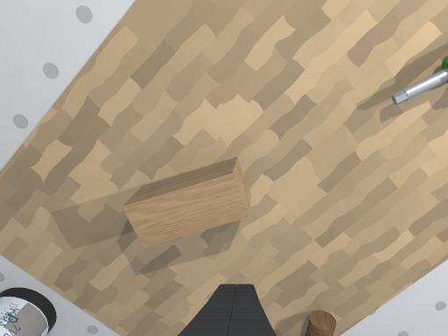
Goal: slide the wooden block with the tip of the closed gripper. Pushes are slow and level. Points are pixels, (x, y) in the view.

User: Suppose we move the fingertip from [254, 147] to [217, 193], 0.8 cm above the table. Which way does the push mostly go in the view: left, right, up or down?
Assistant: down

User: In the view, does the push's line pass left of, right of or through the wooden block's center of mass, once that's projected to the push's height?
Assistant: Right of it

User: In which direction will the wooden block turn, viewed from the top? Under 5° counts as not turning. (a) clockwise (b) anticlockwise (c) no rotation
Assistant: a
